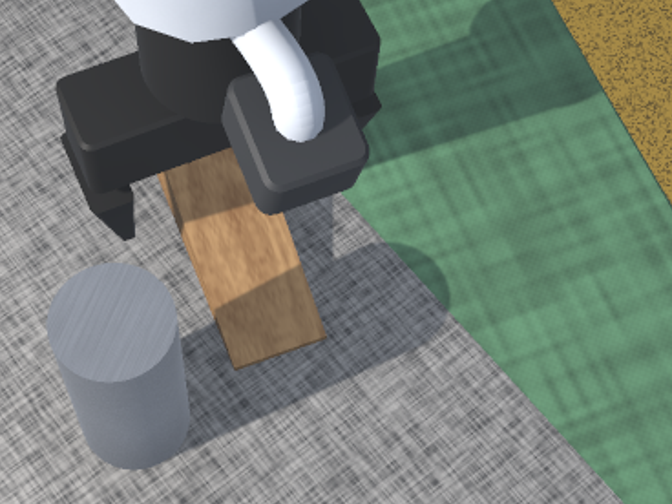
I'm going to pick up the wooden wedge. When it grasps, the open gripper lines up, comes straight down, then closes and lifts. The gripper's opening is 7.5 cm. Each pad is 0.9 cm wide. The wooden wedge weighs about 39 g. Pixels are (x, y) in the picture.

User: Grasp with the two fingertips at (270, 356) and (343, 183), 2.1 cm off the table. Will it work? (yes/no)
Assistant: no
